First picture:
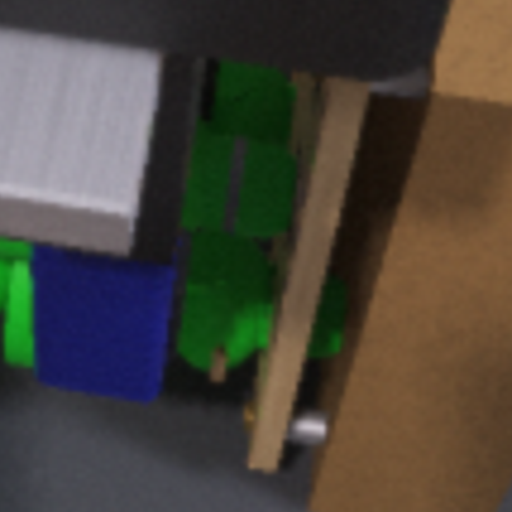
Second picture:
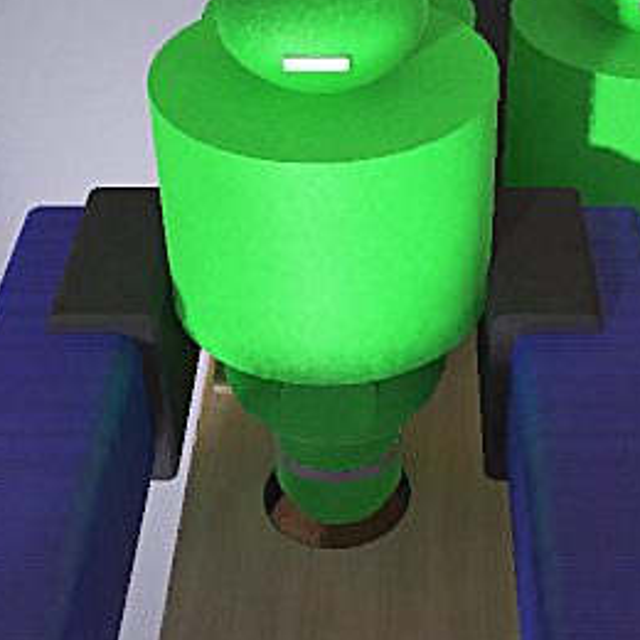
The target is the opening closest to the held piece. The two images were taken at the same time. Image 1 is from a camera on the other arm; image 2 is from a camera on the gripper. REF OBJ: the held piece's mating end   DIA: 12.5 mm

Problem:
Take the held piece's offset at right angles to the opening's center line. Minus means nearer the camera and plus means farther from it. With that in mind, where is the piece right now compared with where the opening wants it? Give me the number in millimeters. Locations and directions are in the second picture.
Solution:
+1 mm
